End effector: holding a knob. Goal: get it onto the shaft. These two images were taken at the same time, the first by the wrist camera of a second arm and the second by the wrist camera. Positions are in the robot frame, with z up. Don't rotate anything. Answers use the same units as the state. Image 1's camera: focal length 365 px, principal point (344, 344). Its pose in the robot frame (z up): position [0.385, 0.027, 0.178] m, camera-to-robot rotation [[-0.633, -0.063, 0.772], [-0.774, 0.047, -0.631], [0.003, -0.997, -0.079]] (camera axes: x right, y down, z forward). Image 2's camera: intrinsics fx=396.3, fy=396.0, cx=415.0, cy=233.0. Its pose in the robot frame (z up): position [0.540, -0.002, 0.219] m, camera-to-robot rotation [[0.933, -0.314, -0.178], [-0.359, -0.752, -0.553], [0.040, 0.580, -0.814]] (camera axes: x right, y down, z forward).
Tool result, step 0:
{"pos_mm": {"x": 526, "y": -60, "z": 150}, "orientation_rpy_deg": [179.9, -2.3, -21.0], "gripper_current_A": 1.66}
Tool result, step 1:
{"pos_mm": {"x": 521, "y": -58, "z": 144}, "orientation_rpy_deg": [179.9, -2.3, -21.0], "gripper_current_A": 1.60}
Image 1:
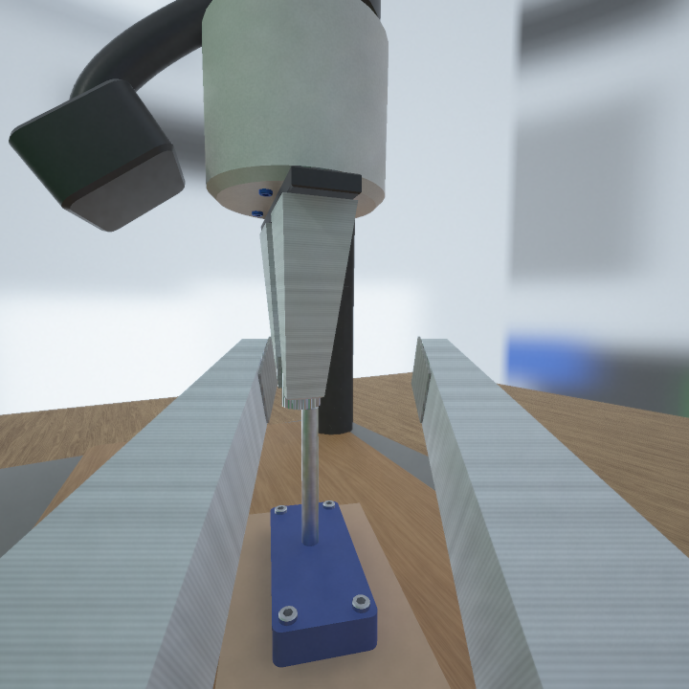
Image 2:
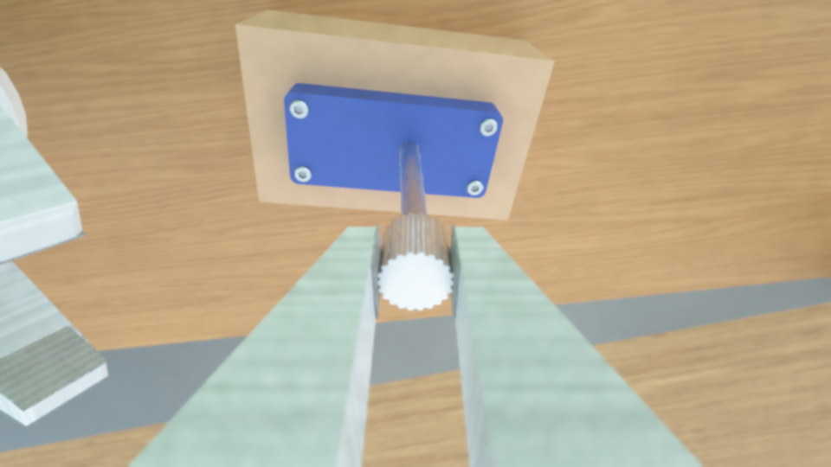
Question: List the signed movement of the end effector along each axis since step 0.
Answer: {"x": -5, "y": 2, "z": -6}
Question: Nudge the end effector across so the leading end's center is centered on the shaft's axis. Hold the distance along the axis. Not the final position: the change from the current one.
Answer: {"x": -1, "y": -4, "z": 0}
